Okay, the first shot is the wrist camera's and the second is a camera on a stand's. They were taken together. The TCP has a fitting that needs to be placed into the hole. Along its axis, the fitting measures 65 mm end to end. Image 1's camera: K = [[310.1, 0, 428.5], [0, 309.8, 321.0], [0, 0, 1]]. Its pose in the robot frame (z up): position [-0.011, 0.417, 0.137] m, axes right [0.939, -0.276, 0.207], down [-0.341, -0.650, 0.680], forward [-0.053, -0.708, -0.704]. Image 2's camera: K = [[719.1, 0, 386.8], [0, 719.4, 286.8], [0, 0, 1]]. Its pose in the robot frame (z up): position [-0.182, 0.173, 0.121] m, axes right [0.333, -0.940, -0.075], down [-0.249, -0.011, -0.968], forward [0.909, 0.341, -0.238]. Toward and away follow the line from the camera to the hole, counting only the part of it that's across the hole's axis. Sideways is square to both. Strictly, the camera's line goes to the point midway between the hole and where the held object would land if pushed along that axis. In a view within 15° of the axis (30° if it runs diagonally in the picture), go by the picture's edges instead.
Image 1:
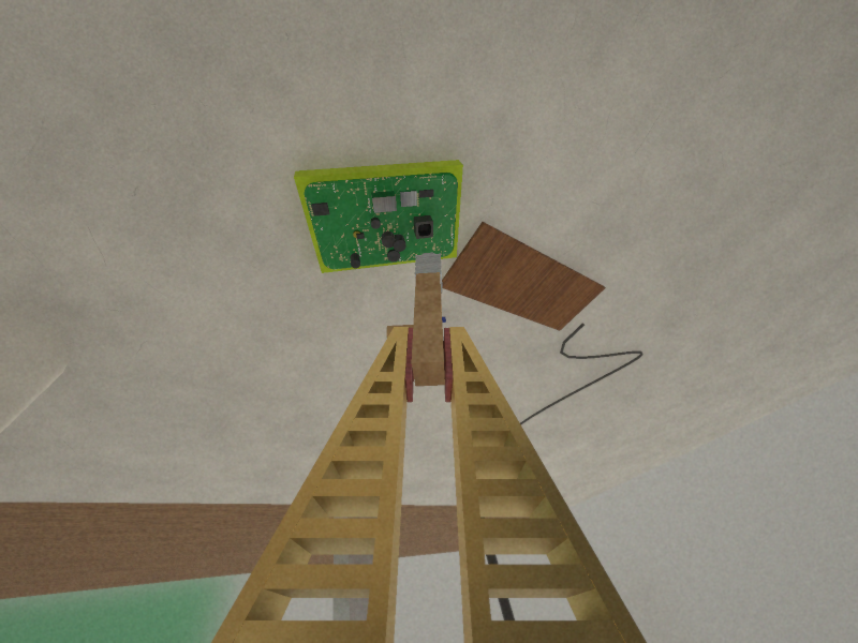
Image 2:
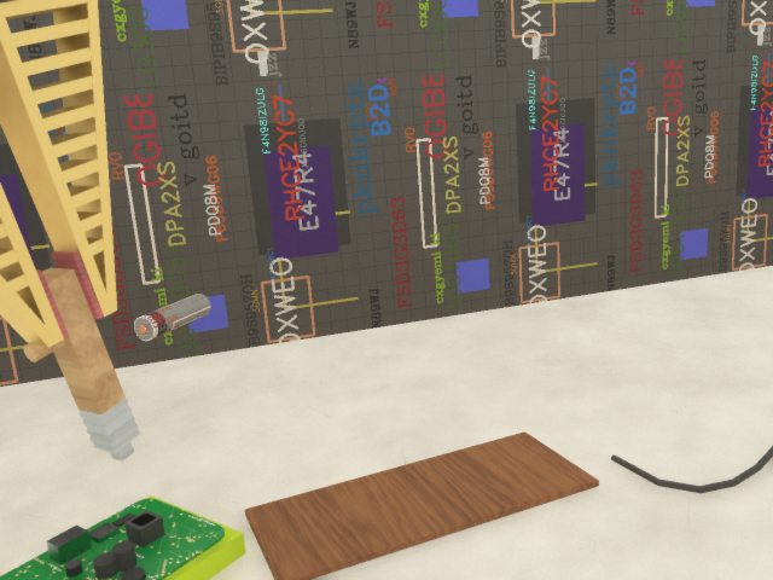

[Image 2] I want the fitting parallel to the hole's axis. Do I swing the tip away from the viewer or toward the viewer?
toward

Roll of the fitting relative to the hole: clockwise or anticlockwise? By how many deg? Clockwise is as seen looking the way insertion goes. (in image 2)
anticlockwise, 4 degrees

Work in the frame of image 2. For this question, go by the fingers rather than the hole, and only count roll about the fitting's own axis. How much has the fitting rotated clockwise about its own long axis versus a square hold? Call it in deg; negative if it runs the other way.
-4

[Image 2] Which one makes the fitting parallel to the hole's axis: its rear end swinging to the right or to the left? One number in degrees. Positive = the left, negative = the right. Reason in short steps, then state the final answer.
Tip at x=123, y=454
50 mm back along its center line: x=67, y=321
If it were straight, that would be at x=97, y=309
The difference has a component of 31.3 px to the left
At about 3.52 px/mm, that's 31.3 / 3.52 = 8.9 mm
Its rear end leans asin(8.9 / 50) = 10° that way, so its tip points to the right
=> -10

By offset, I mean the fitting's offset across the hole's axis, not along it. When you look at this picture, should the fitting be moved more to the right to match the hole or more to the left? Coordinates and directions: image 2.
right

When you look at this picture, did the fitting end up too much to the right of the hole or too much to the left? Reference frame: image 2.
left

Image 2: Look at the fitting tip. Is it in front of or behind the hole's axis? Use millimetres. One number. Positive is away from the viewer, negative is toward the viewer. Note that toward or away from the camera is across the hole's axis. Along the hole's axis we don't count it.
-1.9
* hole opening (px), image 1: x=424, y=230
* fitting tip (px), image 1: x=428, y=257
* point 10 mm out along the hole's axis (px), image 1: x=428, y=239
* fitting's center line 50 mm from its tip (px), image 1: x=428, y=337
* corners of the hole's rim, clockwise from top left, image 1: x=418, y=224, x=430, y=223, x=430, y=235, x=418, y=236
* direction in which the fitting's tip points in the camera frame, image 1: [0.00, -0.69, 0.72]
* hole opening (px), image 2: x=143, y=519
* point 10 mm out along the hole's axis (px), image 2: x=138, y=493
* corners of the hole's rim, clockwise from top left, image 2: x=129, y=521, x=145, y=512, x=157, y=517, x=141, y=527
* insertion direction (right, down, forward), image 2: [0.07, 0.97, 0.24]
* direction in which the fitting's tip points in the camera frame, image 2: [0.19, 0.90, 0.39]
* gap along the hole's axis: 25.9 mm
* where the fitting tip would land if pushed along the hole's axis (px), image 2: x=136, y=524
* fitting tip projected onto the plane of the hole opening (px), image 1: x=418, y=231

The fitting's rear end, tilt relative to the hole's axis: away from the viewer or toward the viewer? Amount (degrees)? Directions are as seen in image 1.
toward, 4 degrees
